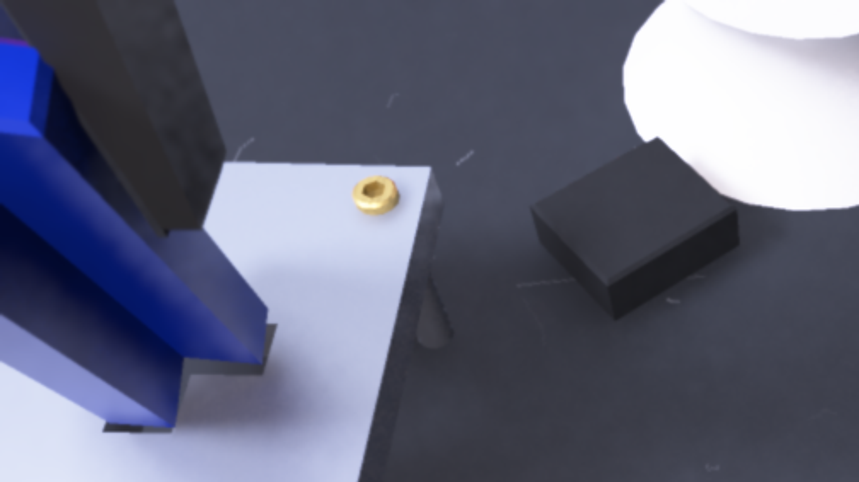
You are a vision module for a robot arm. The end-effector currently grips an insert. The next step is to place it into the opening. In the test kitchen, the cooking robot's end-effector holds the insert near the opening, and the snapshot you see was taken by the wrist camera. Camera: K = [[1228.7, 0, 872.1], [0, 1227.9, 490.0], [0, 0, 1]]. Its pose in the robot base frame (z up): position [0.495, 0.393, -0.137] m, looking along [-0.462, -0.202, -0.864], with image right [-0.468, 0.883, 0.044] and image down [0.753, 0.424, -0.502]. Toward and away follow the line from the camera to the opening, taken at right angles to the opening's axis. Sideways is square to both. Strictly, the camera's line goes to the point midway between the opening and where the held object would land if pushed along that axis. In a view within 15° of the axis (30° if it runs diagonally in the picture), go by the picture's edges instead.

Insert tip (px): (157, 328)
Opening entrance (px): (166, 347)
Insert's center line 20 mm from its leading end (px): (88, 268)
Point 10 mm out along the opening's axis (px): (123, 290)
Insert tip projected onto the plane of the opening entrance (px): (175, 351)
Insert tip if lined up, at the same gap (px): (148, 323)

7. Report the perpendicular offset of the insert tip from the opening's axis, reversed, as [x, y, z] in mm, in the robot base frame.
[0.0, -1.3, 0.0]

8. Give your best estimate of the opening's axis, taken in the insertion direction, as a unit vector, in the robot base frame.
[0.00, 0.00, -1.00]

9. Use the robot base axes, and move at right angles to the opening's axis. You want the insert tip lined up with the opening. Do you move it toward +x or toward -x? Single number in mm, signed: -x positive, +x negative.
0.0

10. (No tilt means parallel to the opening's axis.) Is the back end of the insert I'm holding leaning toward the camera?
Yes.

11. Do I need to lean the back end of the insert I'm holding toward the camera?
No.

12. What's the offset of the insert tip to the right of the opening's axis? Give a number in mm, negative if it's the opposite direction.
0.5

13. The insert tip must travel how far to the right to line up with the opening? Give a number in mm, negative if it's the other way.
-0.5

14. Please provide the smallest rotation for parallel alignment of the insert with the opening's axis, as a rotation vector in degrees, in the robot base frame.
[20, -13, 0]

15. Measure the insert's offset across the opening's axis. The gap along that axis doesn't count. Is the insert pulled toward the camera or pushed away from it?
pulled

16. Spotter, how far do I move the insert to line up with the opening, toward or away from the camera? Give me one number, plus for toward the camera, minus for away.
-1.2 mm

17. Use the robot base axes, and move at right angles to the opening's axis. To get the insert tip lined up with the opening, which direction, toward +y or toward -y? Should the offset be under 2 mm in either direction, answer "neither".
neither
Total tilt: 24°
